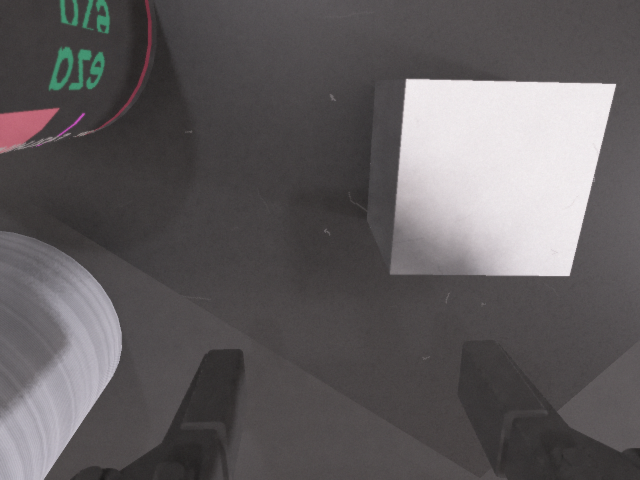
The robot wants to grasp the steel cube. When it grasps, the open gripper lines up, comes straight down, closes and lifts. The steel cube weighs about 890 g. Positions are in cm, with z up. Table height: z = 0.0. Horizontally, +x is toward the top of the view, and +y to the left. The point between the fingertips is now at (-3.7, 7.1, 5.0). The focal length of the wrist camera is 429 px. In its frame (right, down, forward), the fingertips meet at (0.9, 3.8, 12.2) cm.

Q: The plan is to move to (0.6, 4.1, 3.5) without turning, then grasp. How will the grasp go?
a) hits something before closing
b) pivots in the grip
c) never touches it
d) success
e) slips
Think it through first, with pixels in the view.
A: Open fingertips: (348, 214) and (560, 207)
Their height above the table: 3.5 cm
Way in: clear.
The fingers overlap it by 1.4 cm from their tips.
Width at the pads: 4.8 cm
Once gripped, the pads press on it head-on.
Weight: about 890 g
Center of mass: (462, 167), 1.0 cm horizontally from the middle of where it's gripped
The pads can hold that.
Answer: d
